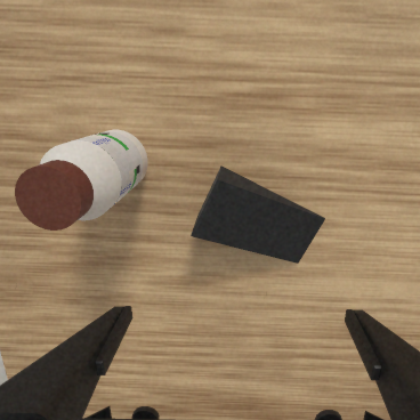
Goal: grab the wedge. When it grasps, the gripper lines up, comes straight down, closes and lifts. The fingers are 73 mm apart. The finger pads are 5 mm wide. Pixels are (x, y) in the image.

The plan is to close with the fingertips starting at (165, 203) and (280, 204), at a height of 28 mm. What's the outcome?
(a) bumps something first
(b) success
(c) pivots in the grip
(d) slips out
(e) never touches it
d
